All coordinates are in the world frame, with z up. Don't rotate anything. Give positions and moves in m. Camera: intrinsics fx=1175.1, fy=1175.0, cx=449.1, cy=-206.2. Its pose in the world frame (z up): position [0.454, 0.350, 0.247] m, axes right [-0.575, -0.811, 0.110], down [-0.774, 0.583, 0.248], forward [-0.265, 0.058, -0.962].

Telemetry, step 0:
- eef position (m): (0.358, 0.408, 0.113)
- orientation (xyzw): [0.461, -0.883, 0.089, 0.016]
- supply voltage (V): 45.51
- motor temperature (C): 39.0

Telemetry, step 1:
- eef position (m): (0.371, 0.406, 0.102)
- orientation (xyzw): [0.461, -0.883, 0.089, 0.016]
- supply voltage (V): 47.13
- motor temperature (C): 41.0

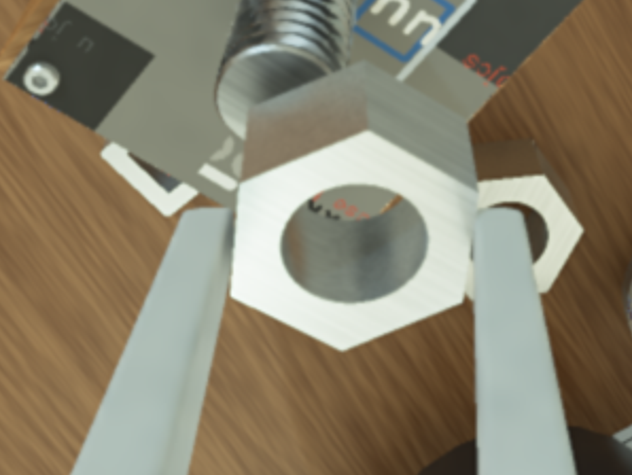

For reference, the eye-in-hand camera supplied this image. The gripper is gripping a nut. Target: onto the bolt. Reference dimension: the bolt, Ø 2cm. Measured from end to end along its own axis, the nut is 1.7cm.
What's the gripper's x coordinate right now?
0.371
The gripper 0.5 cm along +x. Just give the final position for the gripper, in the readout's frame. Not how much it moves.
(0.376, 0.406, 0.102)
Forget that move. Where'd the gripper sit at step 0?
(0.358, 0.408, 0.113)
